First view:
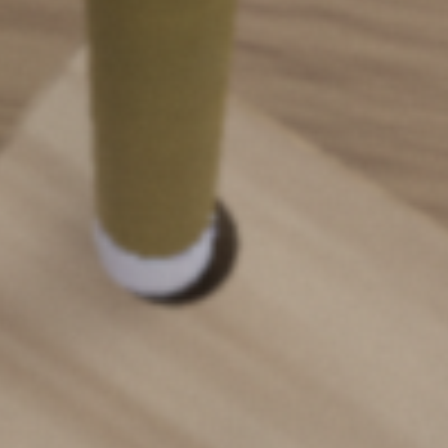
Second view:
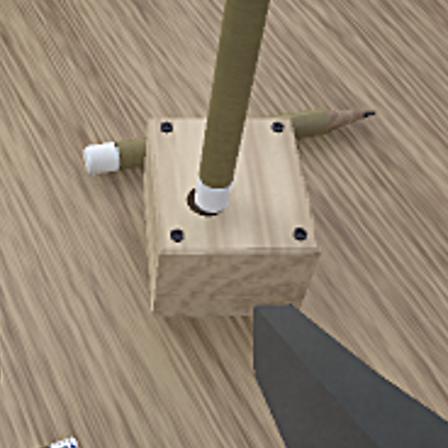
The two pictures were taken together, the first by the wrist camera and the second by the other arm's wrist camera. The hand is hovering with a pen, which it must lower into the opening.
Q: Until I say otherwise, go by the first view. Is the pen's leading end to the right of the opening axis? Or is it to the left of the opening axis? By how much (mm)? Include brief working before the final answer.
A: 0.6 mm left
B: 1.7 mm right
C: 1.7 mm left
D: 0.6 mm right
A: Leading end at (154, 243), opening at (173, 243)
Gap along the axis ≈ 1.1 mm
Pushed straight in, it lands at (154, 246)
Its miss has a component of 19.1 px left
Scale that way ≈ 11.15 px/mm
Offset = 19.1 / 11.15 = 1.7 mm
Answer: C
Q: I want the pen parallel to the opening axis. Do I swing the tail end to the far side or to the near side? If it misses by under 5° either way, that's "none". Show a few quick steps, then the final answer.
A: If it were straight, the pen would be seen about 17° from end-on
It's seen about 17° from end-on
Its tail end leans 17 - 17 = 0°
Answer: none
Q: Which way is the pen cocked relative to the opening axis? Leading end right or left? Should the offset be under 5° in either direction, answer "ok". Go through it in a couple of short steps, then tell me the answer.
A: Leading end at (154, 243)
50 mm back along its center line: (160, 28)
If it were straight, that would be at (160, 28)
The difference has a component of 0.0 px left
At about 14.7 px/mm, that's 0.0 / 14.7 = 0.0 mm
Its tail end leans asin(0.0 / 50) = 0° that way
Answer: ok
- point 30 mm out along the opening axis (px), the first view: (179, 130)
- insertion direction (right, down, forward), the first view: [0.01, 0.50, 0.86]
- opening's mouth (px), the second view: (206, 200)
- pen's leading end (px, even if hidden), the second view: (211, 201)
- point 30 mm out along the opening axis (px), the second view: (219, 127)
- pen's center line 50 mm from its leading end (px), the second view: (235, 69)
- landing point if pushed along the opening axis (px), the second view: (211, 203)
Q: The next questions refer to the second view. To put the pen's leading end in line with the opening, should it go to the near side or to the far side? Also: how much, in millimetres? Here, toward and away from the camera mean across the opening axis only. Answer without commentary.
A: far side, 0.9 mm
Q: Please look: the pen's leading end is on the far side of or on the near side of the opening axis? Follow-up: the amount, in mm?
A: near side, 0.9 mm
